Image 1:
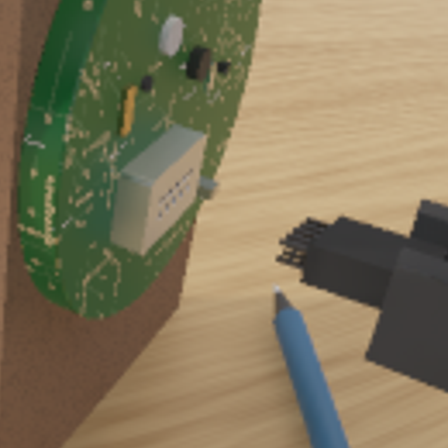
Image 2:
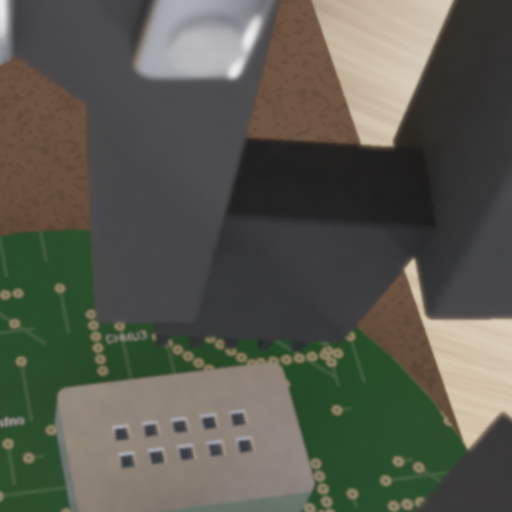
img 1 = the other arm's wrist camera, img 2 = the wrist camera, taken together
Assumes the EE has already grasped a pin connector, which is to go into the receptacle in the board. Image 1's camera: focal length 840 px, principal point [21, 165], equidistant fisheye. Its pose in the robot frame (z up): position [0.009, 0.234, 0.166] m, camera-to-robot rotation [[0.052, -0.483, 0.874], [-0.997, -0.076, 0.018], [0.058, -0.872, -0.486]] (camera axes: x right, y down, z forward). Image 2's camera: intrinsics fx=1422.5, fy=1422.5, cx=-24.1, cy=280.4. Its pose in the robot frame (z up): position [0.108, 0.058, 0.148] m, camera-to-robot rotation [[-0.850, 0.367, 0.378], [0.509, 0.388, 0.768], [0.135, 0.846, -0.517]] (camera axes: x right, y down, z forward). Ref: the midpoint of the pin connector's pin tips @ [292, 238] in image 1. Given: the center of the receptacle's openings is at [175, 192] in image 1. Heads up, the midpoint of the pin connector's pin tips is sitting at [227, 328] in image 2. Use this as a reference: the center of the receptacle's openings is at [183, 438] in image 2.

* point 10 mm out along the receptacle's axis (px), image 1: [220, 208]

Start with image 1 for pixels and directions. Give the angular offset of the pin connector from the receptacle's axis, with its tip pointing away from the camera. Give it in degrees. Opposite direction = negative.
+8
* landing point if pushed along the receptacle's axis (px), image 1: [173, 195]

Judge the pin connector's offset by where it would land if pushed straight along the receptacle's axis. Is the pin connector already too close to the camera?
Yes

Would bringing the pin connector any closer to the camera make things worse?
Yes

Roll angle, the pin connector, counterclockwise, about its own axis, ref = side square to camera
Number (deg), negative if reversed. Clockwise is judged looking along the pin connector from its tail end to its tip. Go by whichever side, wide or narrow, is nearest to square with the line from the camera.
+24

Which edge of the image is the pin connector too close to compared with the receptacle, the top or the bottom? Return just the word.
bottom

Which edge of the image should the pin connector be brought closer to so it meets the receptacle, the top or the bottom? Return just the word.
top

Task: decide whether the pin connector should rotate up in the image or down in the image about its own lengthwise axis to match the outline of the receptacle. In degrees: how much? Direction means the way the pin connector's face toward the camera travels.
down, 7°
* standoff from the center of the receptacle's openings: 26.1 mm
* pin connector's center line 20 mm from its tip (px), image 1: [386, 269]
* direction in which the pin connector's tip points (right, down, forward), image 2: [-0.11, 0.44, 0.89]
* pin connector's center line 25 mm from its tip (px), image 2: [305, 209]

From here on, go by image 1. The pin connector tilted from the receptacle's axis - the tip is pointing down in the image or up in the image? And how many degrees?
down, 2°

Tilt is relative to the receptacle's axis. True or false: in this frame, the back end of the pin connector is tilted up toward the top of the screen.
True
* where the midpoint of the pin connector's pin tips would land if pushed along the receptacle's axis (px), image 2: [195, 438]
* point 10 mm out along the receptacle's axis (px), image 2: [194, 400]

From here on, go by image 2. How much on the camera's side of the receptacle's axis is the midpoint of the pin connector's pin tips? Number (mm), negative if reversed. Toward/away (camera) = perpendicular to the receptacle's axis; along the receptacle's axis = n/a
-0.5
